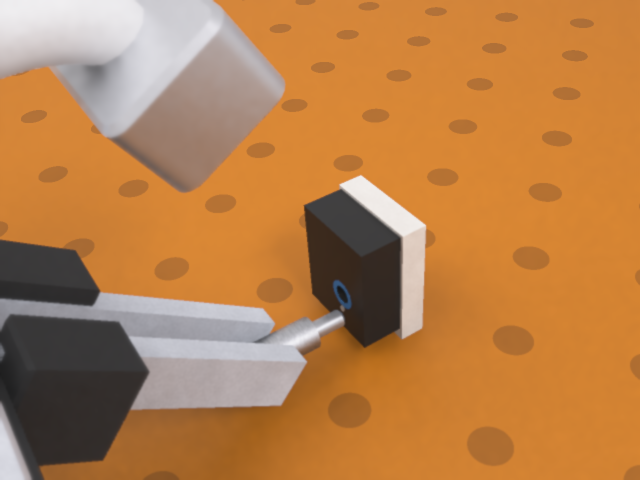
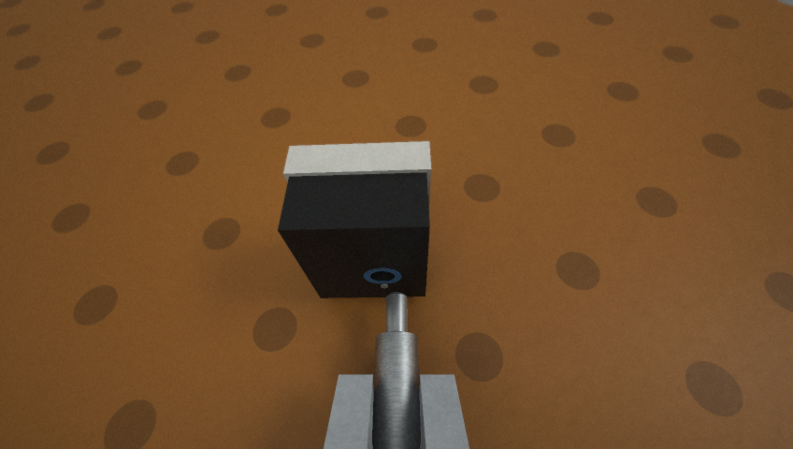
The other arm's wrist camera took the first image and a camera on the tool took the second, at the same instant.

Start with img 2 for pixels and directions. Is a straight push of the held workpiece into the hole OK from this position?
Not yet. Move the held workpiece 0.4 cm left and 0.5 cm closer to the camera. Then guide it straight in.
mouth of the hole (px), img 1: [342, 294]
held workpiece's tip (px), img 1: [341, 316]
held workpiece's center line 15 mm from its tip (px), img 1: [300, 337]
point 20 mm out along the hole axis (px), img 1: [287, 322]
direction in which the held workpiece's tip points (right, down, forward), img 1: [0.84, -0.38, 0.39]
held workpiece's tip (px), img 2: [396, 294]
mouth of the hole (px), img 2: [382, 276]
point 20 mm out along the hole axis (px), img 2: [380, 359]
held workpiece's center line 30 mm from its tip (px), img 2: [396, 427]
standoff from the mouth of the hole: 0.3 cm
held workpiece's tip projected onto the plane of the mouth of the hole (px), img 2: [396, 284]
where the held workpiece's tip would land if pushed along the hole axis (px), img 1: [349, 312]

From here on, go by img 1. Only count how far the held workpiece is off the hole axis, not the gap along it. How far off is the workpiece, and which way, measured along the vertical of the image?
6 mm toward the bottom

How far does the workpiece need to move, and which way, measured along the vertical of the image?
6 mm toward the top
